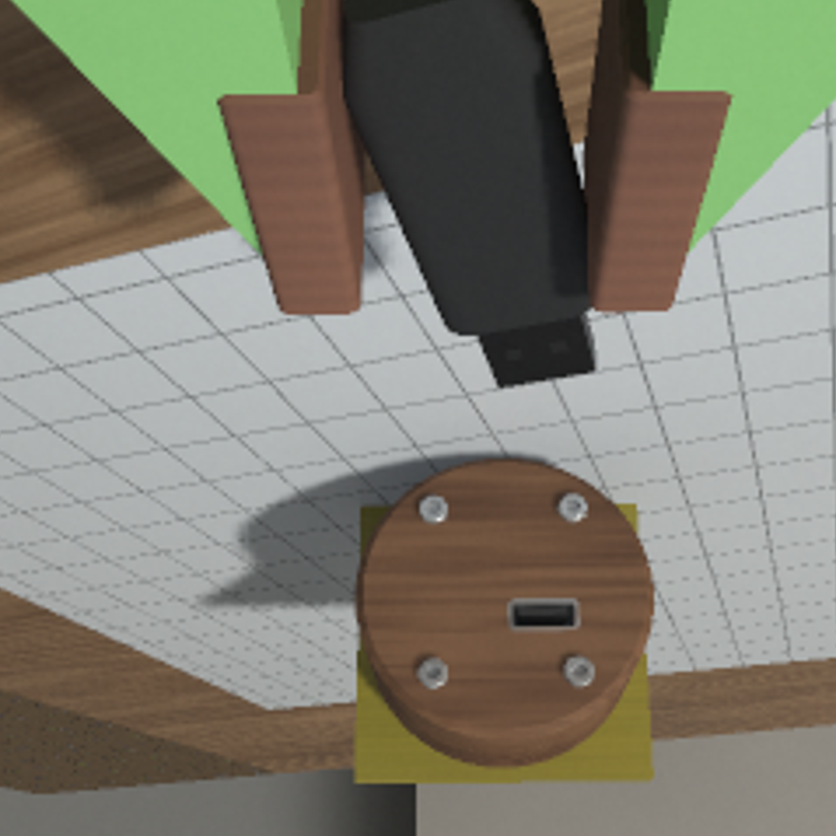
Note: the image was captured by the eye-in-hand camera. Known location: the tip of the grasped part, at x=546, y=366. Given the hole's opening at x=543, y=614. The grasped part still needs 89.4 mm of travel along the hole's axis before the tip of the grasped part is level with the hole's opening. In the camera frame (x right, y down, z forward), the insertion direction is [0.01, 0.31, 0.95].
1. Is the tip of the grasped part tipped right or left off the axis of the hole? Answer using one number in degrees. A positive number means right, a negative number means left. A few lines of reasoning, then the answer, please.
Tip at x=546, y=366
30 mm back along its center line: x=478, y=169
If it were straight, that would be at x=565, y=194
The difference has a component of 91.2 px left
At about 10.54 px/mm, that's 91.2 / 10.54 = 8.7 mm
Its rear end leans asin(8.7 / 30) = 17° that way, so its tip points right
=> +17
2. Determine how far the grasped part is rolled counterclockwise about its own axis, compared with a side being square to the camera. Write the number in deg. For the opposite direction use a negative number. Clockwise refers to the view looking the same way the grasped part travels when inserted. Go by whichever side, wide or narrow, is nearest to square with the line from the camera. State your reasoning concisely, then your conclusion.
Across its tip, its midline runs from x=498, y=374 to x=596, y=357
Square to the camera, that would run from x=499, y=384 to x=594, y=348
So it's rolled about 14° clockwise
=> -14
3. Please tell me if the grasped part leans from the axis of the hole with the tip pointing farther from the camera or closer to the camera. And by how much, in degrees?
closer, 6°
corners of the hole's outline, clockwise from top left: x=512, y=603, x=574, y=602, x=575, y=625, x=513, y=626
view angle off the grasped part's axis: 41°
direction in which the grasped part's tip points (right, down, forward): [0.28, 0.42, 0.86]
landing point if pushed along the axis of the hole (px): x=519, y=608
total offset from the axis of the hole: 5.0 mm
